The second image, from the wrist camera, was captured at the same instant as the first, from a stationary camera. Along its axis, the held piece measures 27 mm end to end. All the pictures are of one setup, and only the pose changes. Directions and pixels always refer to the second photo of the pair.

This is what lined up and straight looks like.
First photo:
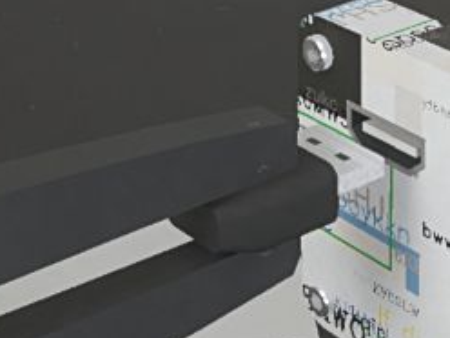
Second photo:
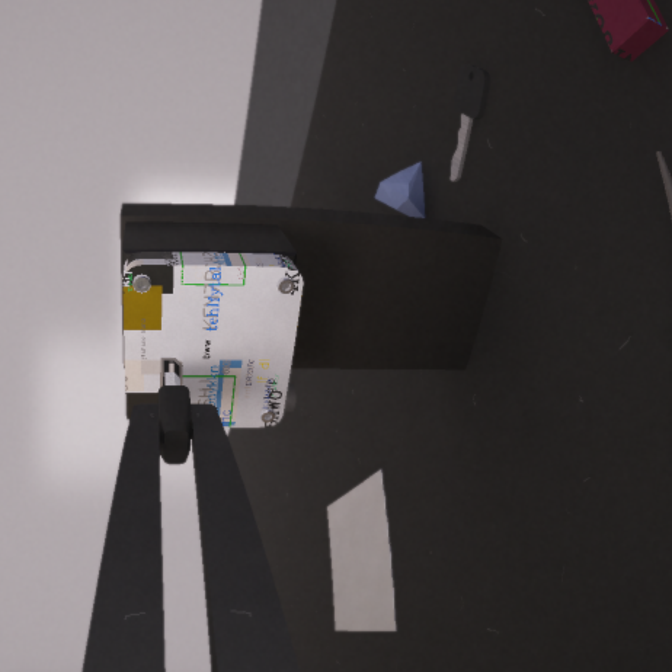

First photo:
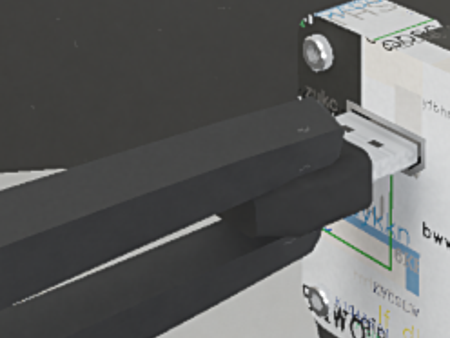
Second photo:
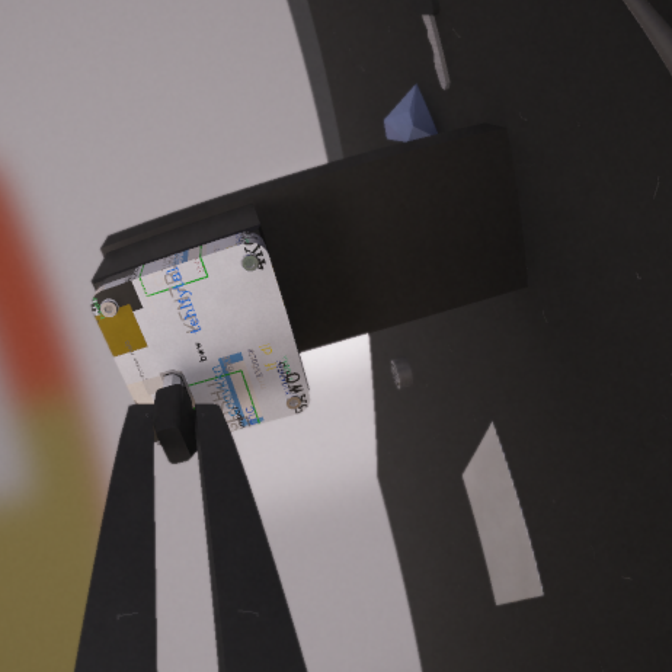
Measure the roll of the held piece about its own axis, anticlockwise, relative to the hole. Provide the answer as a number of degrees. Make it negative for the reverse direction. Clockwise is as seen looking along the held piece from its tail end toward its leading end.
0.0

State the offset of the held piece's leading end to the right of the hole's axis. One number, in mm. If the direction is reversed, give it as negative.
0

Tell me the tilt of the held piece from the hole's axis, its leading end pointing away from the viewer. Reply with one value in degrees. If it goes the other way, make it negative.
0.1

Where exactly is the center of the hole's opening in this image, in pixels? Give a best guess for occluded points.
(179, 392)

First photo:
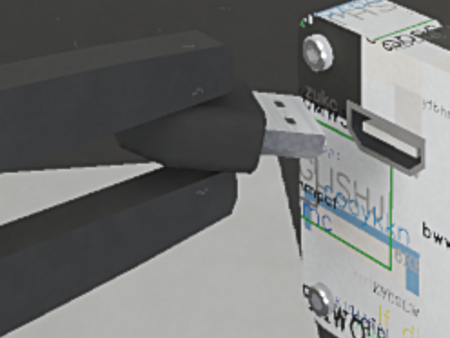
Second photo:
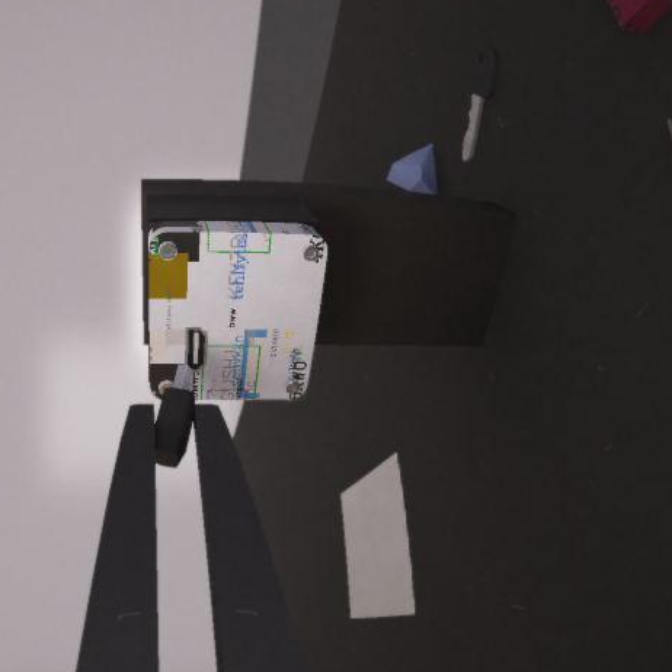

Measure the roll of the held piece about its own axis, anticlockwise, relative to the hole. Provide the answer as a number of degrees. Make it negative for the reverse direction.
-0.6

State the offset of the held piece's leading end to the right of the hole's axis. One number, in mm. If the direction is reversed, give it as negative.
-4

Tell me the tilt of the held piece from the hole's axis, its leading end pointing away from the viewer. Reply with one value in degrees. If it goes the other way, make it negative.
-22.5

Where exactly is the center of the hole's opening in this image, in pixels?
(196, 350)

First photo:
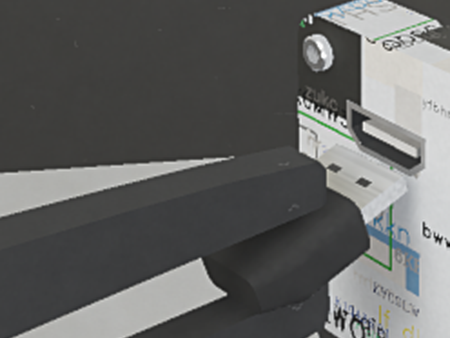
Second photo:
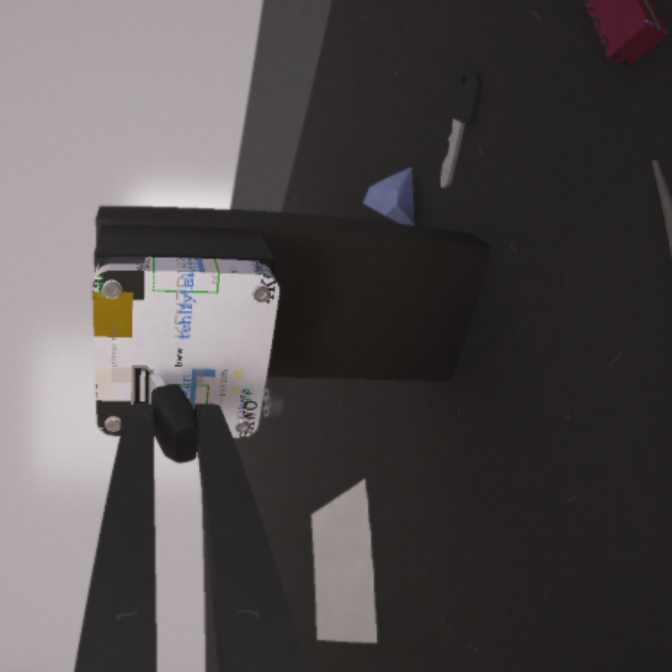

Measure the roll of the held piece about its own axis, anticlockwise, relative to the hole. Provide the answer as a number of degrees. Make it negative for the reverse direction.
1.3

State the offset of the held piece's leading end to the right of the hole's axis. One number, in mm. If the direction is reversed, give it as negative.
4

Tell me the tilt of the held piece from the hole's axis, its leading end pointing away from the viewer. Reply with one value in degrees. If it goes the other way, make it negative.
0.9

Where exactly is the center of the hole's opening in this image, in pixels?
(142, 387)

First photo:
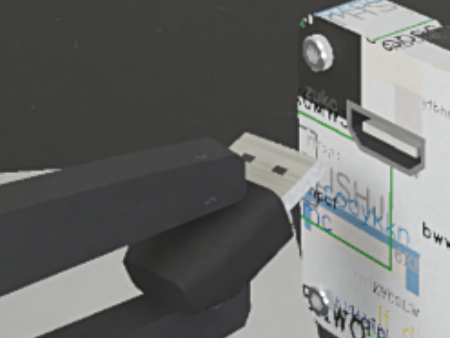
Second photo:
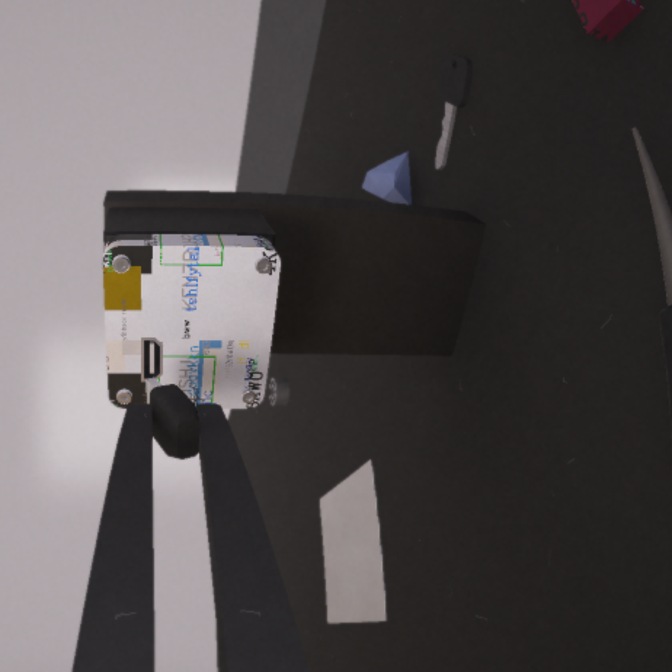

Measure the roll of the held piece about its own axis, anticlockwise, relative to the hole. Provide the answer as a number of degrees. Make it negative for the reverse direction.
0.0

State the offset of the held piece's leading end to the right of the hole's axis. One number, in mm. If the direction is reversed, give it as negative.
0

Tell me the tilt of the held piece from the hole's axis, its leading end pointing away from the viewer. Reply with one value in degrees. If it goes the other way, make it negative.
8.9

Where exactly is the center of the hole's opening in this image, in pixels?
(152, 360)
